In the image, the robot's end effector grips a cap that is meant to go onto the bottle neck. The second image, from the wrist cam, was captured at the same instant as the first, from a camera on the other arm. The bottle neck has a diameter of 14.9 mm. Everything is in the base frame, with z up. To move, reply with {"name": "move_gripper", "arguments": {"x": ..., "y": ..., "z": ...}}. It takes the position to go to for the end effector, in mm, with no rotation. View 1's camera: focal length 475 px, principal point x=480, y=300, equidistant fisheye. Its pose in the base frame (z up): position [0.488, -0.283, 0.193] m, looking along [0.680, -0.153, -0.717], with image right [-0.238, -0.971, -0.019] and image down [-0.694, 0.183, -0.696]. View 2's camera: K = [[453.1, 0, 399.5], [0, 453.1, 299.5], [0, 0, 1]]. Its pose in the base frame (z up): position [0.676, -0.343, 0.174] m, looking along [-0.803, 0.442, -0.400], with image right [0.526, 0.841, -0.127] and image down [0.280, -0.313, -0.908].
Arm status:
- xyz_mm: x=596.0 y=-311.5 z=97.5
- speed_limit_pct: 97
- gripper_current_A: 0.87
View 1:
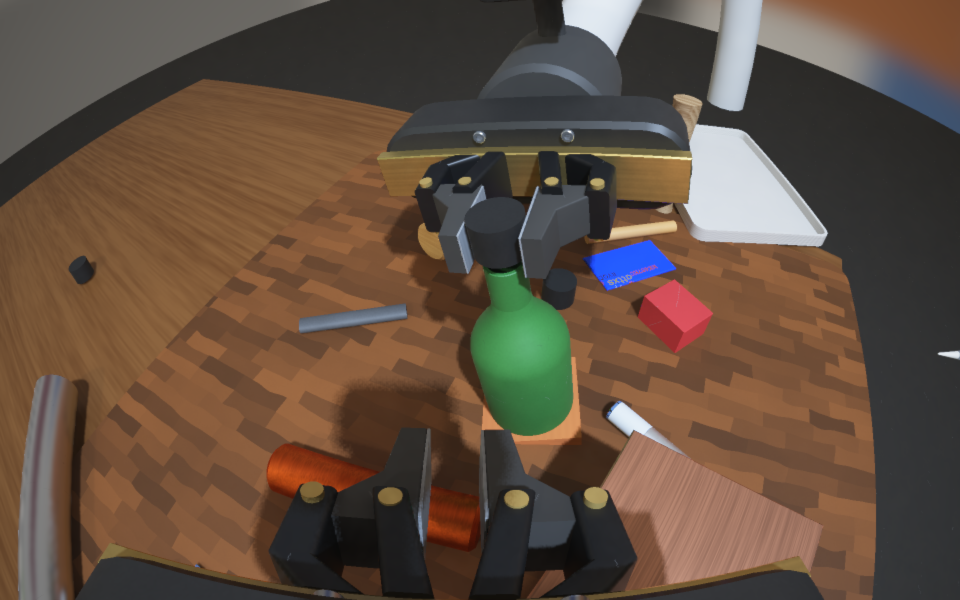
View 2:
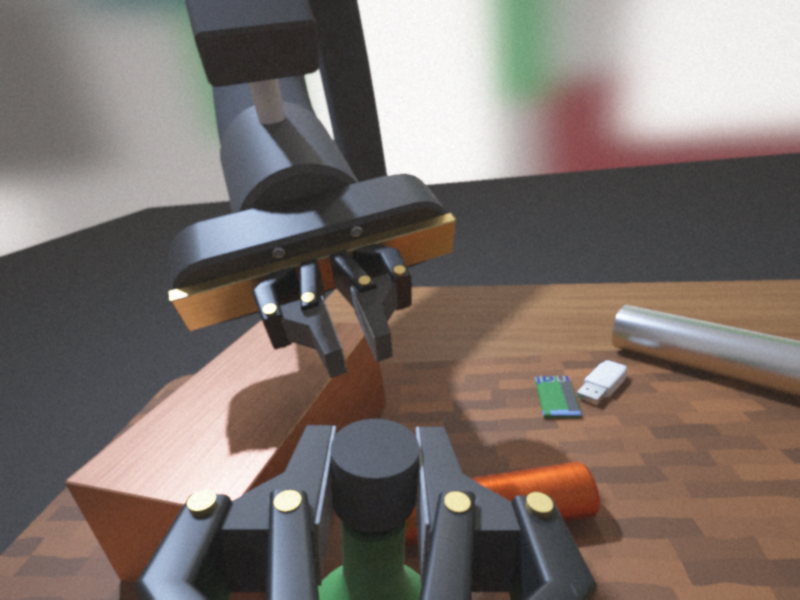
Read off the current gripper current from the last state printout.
0.87 A

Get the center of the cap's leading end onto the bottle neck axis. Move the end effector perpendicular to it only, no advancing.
{"name": "move_gripper", "arguments": {"x": 596.1, "y": -311.5, "z": 97.5}}
